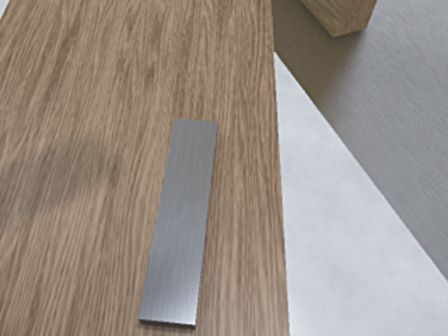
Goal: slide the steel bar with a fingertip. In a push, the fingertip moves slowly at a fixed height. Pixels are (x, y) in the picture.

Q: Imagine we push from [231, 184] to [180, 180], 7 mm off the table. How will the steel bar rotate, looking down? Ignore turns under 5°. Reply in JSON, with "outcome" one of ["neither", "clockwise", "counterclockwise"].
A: {"outcome": "counterclockwise"}
